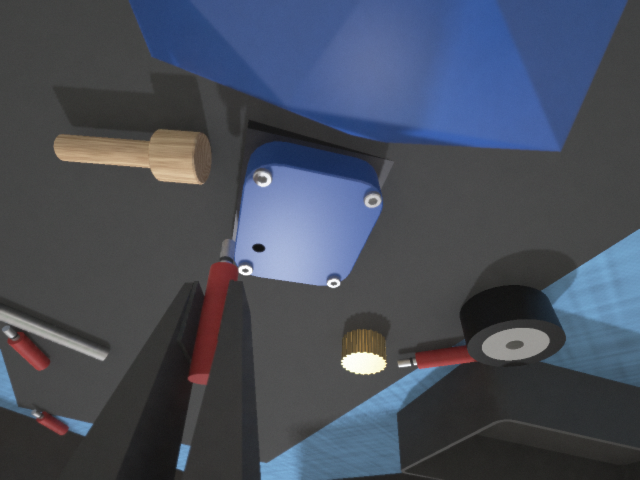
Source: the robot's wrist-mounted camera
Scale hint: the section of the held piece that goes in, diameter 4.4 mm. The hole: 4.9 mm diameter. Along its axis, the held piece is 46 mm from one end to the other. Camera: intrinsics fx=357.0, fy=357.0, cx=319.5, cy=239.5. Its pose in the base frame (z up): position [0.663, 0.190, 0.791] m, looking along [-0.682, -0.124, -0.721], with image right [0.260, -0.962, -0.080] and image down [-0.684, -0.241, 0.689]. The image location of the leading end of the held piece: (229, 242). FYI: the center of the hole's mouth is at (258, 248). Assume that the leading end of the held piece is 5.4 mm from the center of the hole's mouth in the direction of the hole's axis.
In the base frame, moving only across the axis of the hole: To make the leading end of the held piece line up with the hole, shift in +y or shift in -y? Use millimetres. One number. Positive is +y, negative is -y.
-10.5
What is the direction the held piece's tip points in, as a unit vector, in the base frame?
[0.10, 0.13, -0.99]
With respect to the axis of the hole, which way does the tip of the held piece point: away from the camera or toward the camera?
Toward
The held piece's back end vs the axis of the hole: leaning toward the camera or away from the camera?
Away
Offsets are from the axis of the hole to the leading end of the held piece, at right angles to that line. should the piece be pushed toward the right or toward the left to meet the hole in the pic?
toward the right
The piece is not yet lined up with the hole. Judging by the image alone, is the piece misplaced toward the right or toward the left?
Toward the left
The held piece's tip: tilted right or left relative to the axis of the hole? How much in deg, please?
Left, 1°
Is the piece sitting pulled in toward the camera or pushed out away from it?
Pulled in toward the camera, 6.1 mm.
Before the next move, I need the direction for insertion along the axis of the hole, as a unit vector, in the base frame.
[0.00, 0.11, -0.99]
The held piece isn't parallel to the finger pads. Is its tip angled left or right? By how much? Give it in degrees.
0°
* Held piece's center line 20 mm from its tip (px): (220, 293)
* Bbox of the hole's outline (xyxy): [252, 243, 265, 252]
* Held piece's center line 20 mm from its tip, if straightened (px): (219, 289)
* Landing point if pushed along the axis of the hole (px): (231, 231)
